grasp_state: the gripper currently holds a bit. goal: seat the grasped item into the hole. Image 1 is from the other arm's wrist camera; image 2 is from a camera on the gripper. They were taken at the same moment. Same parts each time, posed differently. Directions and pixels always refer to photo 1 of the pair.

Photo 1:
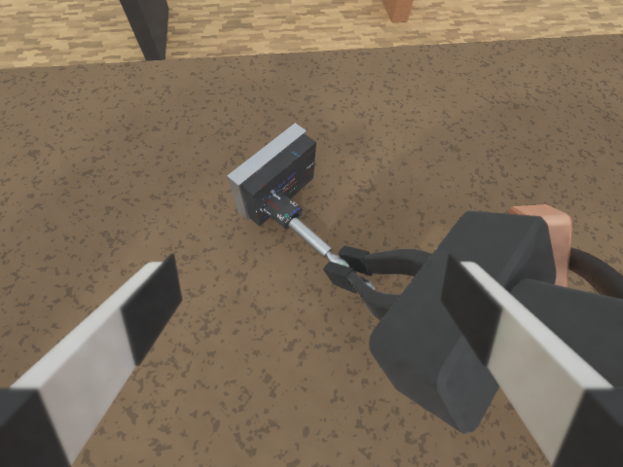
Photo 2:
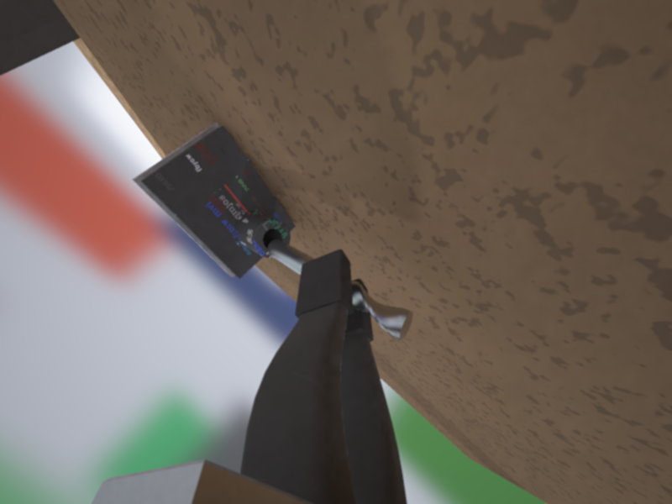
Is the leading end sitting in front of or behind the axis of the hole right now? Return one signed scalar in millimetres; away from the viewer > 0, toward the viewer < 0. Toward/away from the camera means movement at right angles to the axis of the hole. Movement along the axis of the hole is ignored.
-3.6
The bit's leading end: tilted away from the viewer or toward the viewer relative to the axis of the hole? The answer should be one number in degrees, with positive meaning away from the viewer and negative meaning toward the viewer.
3
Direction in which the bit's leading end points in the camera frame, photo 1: [-0.71, -0.62, 0.33]

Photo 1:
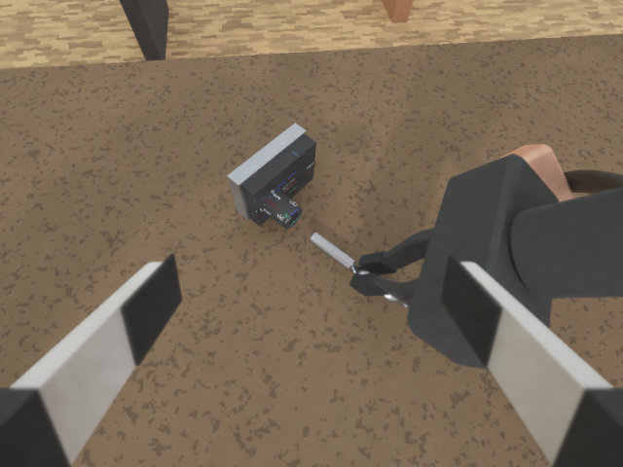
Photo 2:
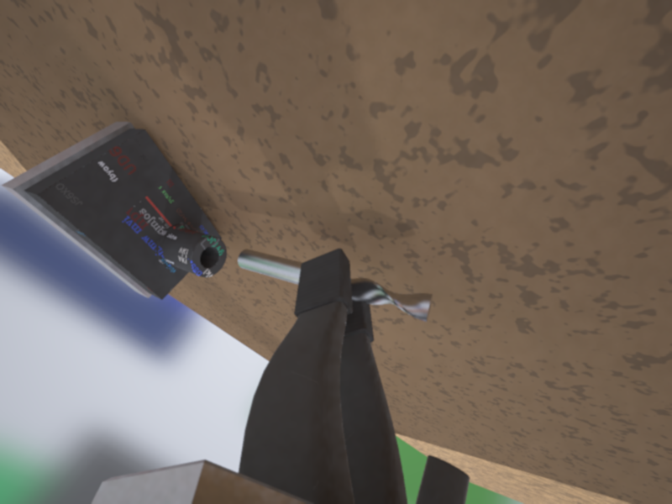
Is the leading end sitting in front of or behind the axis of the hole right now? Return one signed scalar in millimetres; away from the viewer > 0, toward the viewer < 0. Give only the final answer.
5.2
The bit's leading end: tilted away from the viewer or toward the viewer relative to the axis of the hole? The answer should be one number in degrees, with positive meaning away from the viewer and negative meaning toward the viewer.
-2
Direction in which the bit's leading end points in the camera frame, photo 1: [-0.78, -0.58, 0.24]

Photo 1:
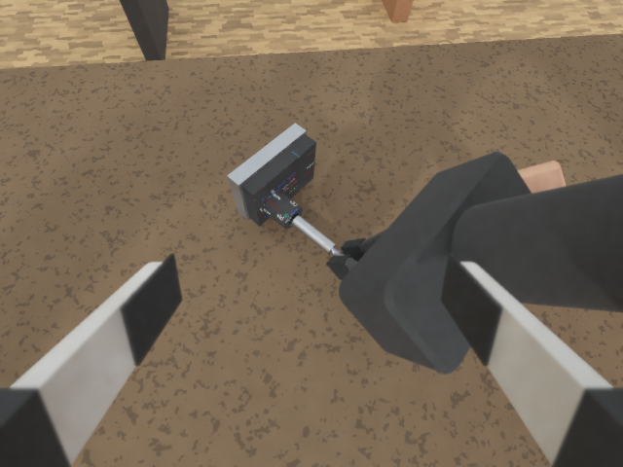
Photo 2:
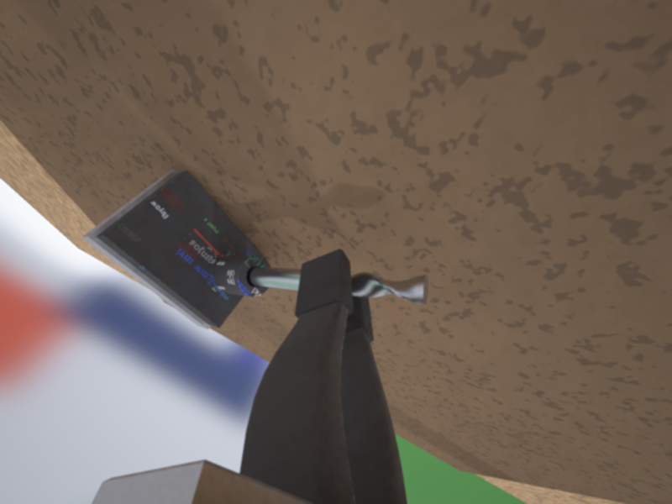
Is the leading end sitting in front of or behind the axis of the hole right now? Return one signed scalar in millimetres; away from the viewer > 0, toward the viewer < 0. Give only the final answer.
0.0
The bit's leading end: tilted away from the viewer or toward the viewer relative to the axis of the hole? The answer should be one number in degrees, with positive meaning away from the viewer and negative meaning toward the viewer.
0
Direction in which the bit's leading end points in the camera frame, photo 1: [-0.75, -0.60, 0.27]
